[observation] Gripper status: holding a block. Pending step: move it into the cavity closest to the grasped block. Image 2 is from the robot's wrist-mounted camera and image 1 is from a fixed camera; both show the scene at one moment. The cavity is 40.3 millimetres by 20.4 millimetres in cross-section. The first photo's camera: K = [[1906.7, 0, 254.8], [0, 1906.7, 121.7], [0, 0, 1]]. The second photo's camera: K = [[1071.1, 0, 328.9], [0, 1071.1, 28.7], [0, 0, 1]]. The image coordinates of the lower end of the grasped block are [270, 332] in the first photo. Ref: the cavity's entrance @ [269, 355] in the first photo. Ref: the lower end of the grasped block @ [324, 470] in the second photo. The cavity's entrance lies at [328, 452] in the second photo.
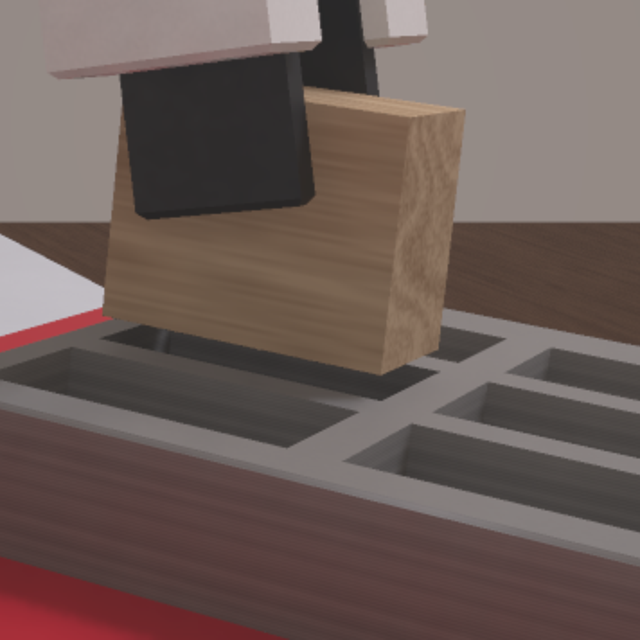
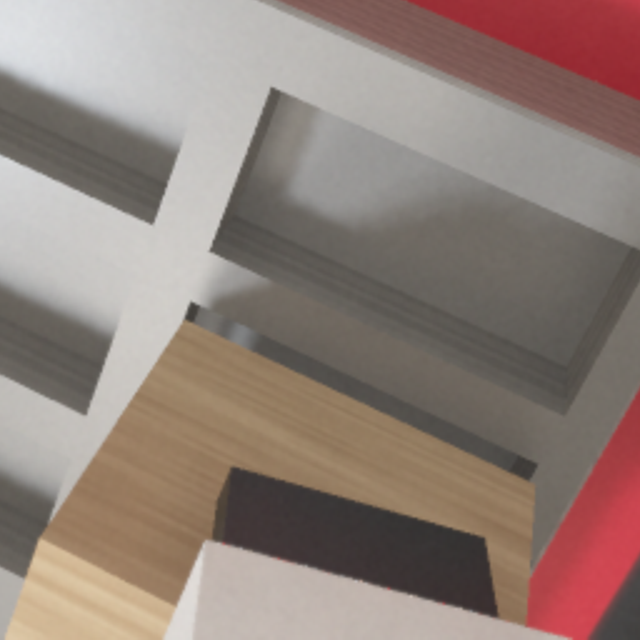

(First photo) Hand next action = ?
It's lined up and straight, so push it straight in.
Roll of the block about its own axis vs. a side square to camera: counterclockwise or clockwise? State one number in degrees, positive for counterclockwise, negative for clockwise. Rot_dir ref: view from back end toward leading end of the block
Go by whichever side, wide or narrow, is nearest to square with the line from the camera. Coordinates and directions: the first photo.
-25
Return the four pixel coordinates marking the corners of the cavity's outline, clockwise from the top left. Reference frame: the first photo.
[98, 338], [172, 315], [440, 371], [381, 401]
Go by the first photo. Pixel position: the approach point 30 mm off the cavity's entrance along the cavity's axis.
[293, 129]
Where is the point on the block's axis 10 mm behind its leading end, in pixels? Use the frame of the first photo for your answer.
[278, 257]
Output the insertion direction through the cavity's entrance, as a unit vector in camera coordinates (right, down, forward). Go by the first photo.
[-0.10, 0.99, 0.12]
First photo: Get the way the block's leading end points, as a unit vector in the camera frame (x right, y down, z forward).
[-0.10, 0.99, 0.11]
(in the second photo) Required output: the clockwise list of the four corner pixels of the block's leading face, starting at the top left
[184, 319], [535, 484], [461, 617], [132, 457]
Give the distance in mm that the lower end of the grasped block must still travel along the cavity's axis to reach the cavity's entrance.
3.0 mm
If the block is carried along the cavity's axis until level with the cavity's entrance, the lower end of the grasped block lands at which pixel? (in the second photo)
[330, 452]
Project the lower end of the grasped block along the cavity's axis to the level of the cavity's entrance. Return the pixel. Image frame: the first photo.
[267, 355]
